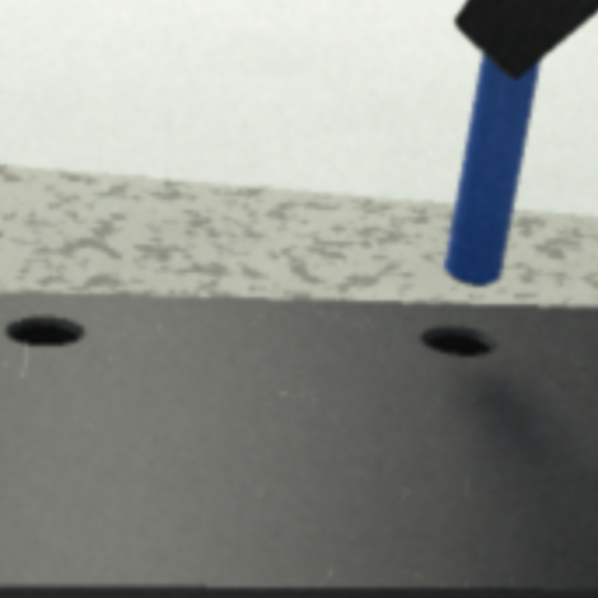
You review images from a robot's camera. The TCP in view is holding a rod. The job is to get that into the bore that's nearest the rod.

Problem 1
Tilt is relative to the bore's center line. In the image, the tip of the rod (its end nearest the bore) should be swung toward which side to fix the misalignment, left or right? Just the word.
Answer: right

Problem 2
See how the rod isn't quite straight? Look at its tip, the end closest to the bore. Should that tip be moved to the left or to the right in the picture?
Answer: Right

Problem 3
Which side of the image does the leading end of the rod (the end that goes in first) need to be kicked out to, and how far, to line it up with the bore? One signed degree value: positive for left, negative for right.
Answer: -4°

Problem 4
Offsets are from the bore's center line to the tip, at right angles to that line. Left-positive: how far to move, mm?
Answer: 0.9 mm

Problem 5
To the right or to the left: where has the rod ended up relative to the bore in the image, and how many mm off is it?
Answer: To the right, 0.9 mm

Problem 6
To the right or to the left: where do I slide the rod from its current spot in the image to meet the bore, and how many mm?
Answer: To the left, 0.9 mm
